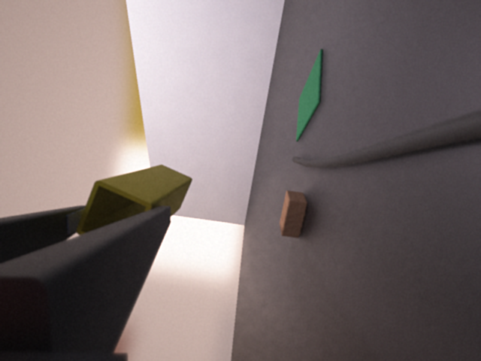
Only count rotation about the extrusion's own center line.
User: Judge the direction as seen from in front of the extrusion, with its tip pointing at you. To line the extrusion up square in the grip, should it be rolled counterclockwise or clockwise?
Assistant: Clockwise
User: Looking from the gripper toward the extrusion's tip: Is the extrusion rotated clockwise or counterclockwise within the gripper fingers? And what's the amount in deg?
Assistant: 24° clockwise
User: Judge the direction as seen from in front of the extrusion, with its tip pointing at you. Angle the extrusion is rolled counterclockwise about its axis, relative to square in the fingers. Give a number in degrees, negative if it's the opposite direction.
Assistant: +24
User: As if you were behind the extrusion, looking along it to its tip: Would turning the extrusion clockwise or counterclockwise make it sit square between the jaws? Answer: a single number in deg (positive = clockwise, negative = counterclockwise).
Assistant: -24
